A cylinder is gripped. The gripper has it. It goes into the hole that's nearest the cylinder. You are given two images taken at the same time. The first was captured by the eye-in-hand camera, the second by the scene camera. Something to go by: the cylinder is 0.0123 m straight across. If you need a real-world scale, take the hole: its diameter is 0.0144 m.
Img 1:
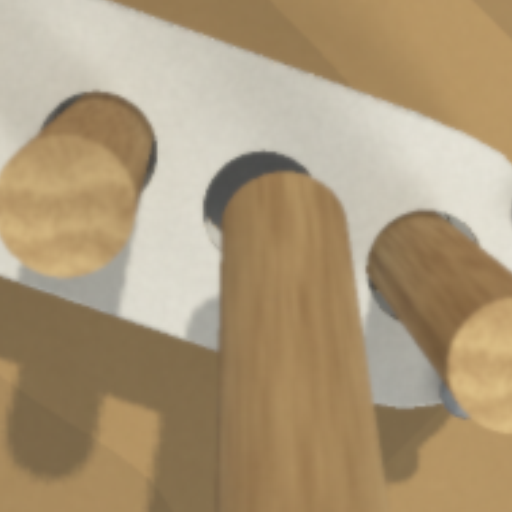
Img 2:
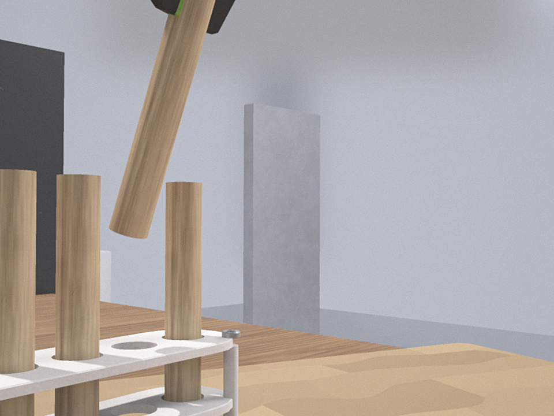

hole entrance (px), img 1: (262, 210)
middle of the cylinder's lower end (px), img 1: (284, 229)
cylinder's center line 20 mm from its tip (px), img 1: (290, 334)
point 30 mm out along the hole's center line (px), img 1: (278, 248)
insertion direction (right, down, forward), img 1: [-0.03, -0.17, 0.98]
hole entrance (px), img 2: (134, 345)
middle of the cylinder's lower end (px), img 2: (128, 232)
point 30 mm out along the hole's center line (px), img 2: (135, 249)
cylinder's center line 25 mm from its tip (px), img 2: (149, 156)
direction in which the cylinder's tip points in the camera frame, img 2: [-0.29, 0.95, 0.11]
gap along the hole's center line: 35.4 mm
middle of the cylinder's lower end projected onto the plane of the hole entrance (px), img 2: (127, 344)
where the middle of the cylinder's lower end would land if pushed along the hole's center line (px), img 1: (264, 188)
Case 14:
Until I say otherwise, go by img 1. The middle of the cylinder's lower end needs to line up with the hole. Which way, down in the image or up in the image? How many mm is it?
down, 2.7 mm
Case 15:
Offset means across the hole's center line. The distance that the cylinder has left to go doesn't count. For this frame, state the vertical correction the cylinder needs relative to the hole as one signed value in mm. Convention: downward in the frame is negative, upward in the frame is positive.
-2.7 mm
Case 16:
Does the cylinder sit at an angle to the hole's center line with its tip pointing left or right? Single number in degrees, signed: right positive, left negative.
1.9
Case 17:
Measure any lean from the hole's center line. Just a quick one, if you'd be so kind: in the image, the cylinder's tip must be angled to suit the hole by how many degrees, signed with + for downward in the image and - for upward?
+18.4°
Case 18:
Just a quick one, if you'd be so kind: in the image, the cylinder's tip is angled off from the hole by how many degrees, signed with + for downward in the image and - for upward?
-18.4°
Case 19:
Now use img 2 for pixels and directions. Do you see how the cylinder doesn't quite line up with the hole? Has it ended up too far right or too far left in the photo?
It's ended up too far left.
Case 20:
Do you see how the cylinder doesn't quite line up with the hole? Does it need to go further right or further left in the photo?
It needs to go further right.
